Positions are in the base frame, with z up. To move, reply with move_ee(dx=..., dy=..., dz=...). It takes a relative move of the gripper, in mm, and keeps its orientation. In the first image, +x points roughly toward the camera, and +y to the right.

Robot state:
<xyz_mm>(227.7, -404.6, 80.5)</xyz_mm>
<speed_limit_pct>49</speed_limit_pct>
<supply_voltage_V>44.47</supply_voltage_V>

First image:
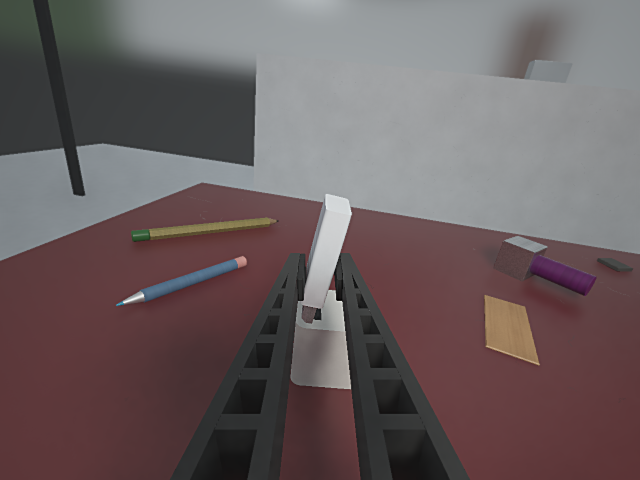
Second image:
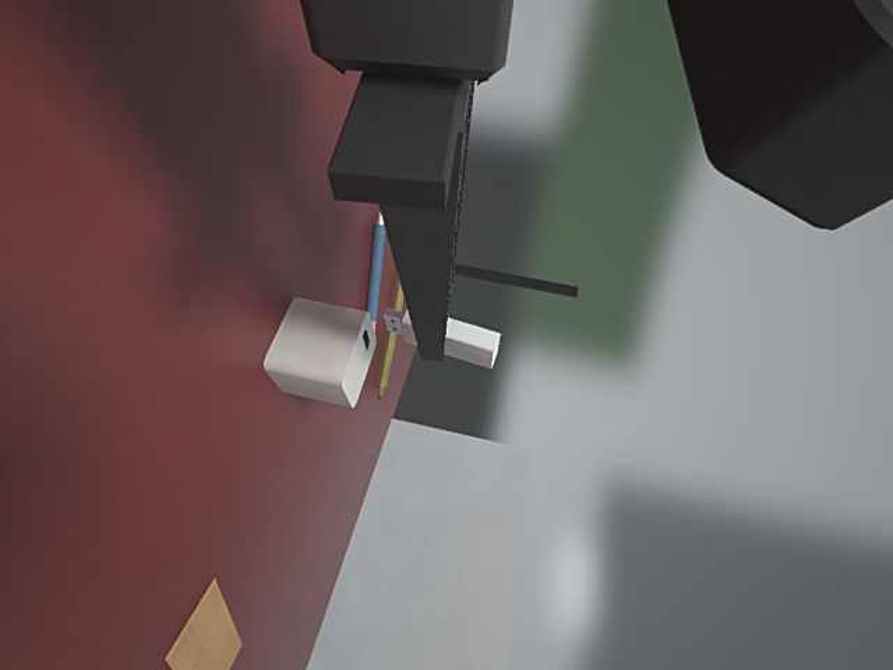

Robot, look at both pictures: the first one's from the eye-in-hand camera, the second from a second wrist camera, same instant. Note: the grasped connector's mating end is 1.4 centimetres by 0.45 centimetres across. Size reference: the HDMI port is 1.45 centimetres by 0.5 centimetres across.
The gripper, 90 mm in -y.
move_ee(dx=0.0, dy=-90.0, dz=0.0)

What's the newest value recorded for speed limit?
49%

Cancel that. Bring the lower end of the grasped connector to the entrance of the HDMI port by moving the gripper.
move_ee(dx=-15.7, dy=4.6, dz=-10.2)
